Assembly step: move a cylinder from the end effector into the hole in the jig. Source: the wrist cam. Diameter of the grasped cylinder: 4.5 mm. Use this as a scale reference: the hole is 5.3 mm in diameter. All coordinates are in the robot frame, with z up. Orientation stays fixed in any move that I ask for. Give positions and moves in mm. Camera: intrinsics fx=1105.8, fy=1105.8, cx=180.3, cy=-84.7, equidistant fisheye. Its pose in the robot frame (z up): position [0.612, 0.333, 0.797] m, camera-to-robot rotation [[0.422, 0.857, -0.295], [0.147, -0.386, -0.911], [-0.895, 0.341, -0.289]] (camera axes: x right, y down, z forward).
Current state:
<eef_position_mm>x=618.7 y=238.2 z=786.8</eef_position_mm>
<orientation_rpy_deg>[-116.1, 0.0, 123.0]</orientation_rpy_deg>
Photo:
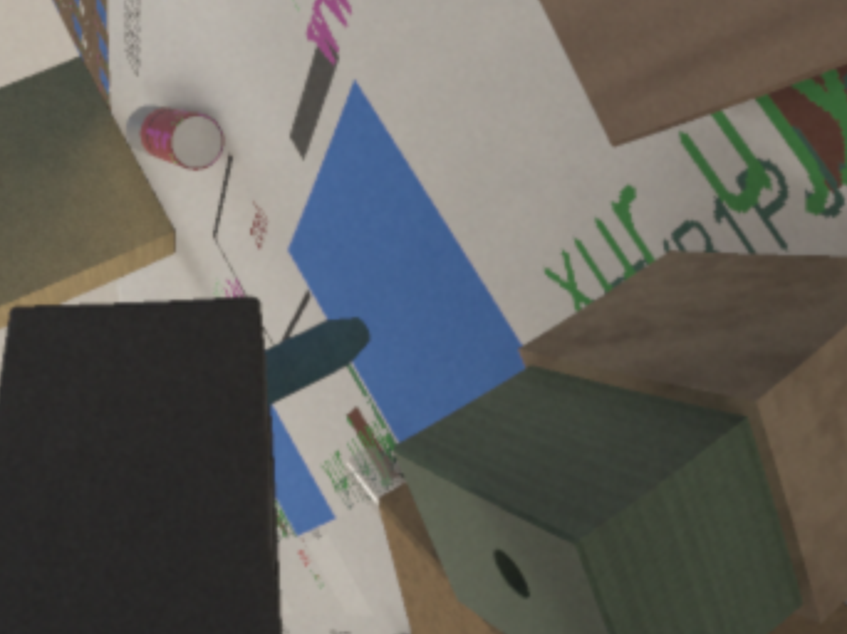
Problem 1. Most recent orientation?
[-116.1, 0.0, 123.0]
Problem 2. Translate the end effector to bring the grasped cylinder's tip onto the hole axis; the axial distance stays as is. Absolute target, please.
x=644.9 y=240.5 z=786.8
